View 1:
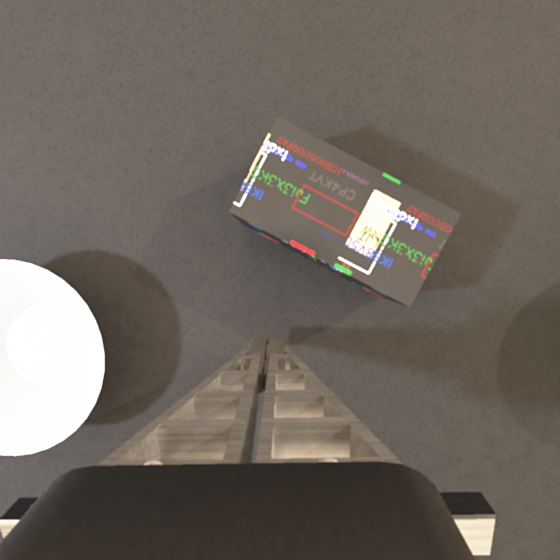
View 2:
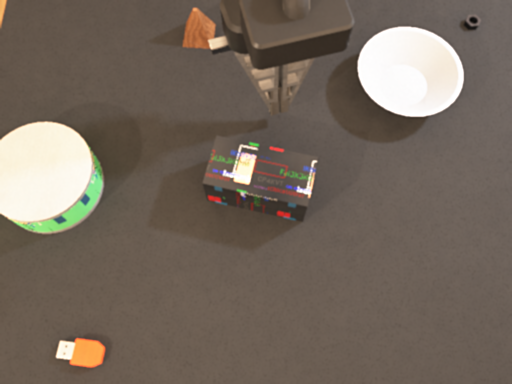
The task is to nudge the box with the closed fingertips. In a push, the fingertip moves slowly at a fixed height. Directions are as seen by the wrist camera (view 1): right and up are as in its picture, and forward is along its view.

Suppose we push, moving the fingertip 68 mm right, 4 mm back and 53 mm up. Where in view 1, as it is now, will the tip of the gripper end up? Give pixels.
(410, 236)

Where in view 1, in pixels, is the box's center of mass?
(336, 220)

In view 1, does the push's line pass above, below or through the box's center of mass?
Below it

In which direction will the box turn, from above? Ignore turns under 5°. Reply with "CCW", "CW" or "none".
CCW

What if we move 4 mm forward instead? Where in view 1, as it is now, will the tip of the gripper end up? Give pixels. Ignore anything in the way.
(268, 344)

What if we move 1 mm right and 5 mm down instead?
(270, 357)

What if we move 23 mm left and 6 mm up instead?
(221, 334)
